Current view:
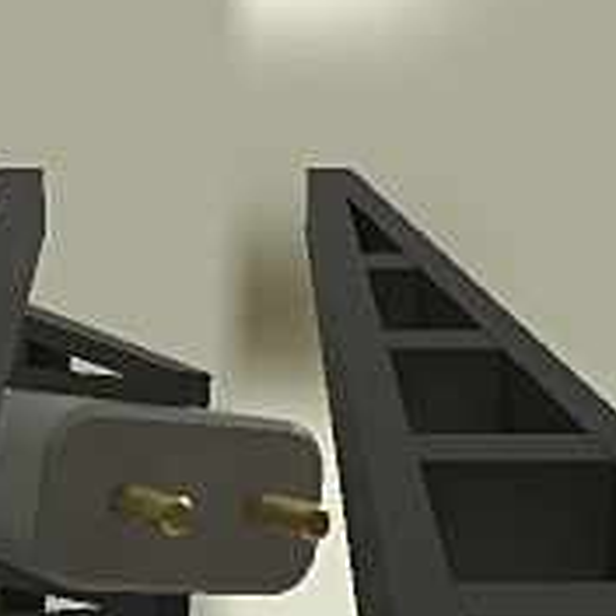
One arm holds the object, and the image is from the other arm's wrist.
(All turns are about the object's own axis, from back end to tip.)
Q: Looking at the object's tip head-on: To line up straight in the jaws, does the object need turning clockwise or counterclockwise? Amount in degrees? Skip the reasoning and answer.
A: 0°
